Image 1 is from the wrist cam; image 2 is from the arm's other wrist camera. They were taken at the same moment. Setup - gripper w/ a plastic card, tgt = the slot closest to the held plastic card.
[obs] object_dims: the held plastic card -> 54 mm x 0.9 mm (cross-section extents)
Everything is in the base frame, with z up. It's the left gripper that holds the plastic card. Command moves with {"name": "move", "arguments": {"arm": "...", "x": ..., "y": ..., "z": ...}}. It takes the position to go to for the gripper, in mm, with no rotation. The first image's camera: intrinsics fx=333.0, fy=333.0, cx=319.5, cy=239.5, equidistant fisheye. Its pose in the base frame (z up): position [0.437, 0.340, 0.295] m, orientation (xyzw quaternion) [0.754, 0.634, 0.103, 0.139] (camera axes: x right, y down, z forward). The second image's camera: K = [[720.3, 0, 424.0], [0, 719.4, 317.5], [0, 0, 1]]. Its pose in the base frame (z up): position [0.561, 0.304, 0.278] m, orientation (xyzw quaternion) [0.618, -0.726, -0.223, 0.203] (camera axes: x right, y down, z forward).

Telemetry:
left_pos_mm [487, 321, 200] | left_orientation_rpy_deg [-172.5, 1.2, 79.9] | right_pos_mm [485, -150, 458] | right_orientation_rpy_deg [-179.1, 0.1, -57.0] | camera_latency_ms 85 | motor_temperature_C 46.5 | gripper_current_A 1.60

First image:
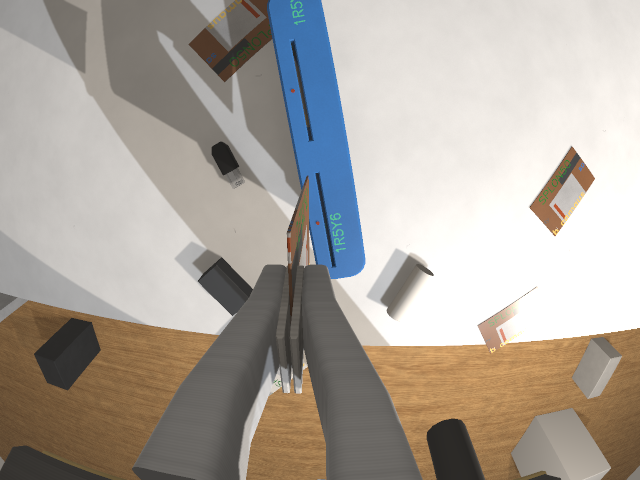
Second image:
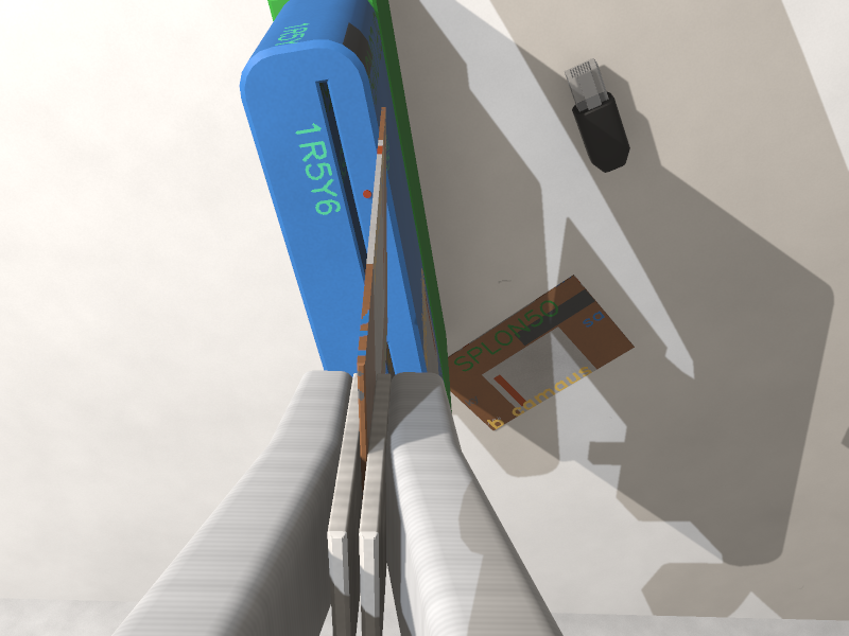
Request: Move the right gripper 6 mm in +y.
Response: {"name": "move", "arguments": {"arm": "right", "x": 485, "y": -144, "z": 458}}
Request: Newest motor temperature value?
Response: 46.5 C
